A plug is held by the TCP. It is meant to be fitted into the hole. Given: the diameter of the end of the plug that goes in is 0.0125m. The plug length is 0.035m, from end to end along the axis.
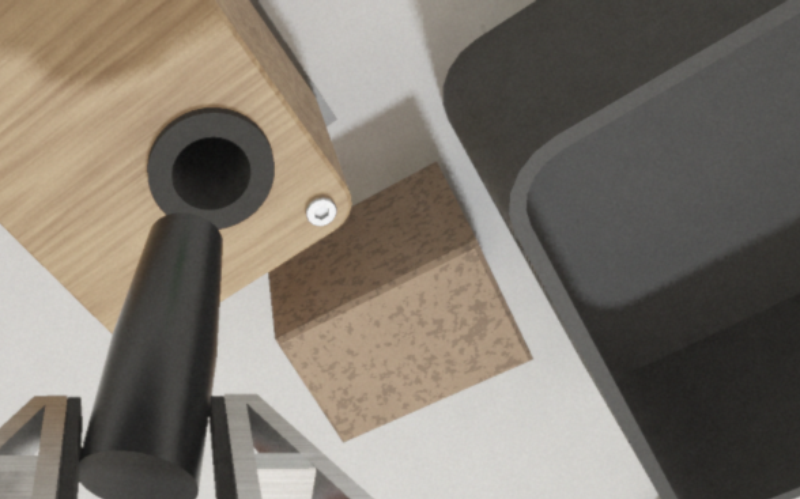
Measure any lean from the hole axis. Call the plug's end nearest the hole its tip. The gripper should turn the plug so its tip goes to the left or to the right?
So the tip goes to the left.
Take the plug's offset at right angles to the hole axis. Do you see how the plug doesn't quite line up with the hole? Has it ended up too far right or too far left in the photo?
It's ended up too far left.
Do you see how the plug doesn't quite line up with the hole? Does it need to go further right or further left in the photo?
It needs to go further right.
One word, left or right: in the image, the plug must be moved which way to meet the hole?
right
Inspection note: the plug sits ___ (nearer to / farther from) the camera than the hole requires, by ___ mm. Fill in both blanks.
Nearer to, 10.2 mm
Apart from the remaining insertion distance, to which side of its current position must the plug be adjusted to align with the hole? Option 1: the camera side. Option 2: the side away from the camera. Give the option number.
2
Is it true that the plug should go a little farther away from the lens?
Yes
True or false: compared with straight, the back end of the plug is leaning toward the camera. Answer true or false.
false
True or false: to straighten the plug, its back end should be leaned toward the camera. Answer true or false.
true
